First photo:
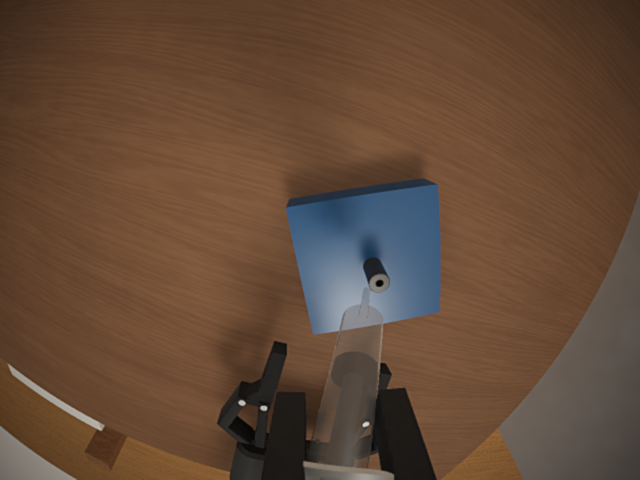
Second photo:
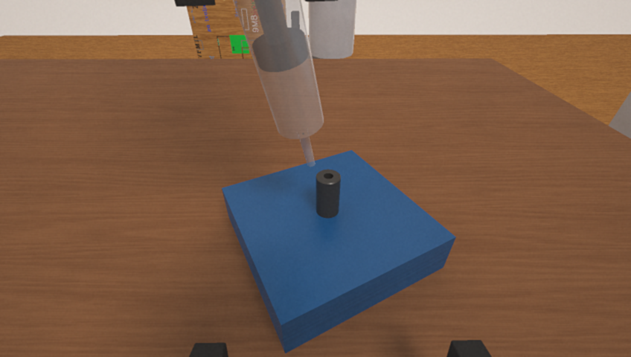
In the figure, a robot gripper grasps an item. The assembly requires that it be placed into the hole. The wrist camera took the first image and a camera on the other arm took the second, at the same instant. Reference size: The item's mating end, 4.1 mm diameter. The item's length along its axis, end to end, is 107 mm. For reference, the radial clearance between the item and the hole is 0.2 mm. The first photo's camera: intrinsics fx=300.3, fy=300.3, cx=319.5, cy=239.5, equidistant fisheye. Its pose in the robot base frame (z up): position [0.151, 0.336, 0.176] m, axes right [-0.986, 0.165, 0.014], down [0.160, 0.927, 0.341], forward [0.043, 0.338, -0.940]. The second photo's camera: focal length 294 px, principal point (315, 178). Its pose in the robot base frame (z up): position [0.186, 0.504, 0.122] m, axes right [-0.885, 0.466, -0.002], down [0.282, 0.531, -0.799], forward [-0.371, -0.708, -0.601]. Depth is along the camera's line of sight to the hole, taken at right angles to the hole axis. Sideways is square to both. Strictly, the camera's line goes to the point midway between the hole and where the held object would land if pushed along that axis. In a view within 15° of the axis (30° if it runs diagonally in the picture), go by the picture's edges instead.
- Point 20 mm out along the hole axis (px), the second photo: (329, 136)
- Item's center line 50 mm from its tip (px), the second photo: (280, 50)
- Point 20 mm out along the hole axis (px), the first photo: (387, 304)
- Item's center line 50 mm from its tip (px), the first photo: (354, 371)
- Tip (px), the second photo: (311, 164)
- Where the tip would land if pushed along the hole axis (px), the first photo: (364, 282)
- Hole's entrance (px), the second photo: (328, 176)
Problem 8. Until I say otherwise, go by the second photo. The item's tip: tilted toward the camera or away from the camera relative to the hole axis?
Away
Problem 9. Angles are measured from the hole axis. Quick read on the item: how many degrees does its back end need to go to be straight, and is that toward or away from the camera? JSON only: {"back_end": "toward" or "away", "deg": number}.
{"back_end": "away", "deg": 11}
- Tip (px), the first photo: (367, 290)
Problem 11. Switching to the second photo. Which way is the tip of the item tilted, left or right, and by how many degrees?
Right, 10 degrees
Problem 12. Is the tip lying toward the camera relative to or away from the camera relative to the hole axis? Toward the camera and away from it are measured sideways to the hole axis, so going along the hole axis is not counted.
Toward
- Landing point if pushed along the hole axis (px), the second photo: (311, 178)
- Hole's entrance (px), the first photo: (379, 283)
